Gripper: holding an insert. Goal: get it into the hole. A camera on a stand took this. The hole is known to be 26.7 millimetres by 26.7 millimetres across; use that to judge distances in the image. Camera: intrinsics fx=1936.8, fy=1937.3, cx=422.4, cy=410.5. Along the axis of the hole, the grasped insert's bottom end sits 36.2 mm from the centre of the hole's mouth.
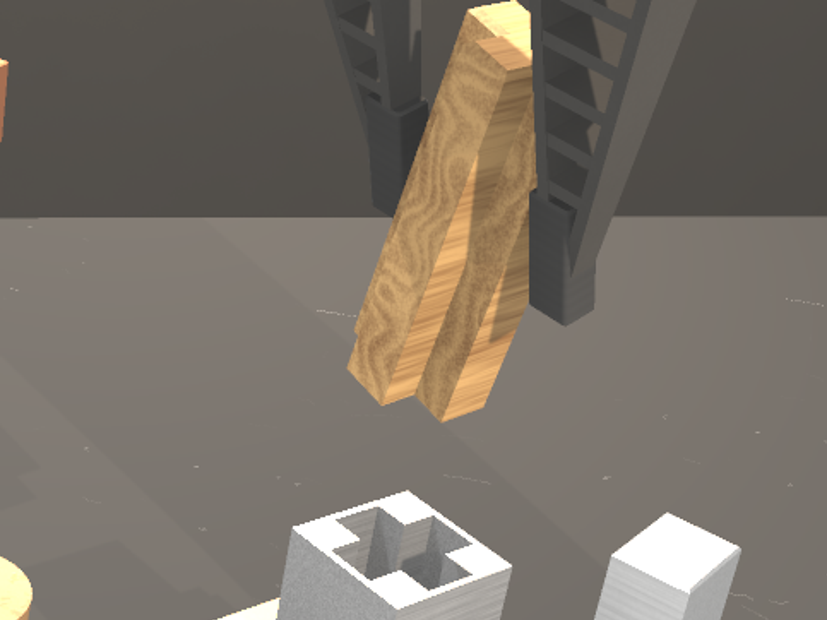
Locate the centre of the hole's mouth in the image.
(402,546)

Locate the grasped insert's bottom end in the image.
(416,373)

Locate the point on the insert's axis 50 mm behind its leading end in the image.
(503,148)

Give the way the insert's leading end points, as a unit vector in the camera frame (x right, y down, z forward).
[-0.29, 0.71, 0.64]

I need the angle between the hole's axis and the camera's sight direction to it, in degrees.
58°

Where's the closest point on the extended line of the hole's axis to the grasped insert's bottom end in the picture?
(438,377)

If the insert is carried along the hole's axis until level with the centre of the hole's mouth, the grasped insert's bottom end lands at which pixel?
(381,543)

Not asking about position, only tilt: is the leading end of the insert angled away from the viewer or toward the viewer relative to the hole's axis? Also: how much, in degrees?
Away, 13°

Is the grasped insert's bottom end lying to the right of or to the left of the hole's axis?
Left

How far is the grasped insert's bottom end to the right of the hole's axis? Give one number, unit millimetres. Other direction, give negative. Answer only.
-4.0

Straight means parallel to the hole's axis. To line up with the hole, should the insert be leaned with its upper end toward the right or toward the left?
Its upper end should be leaned toward the left.
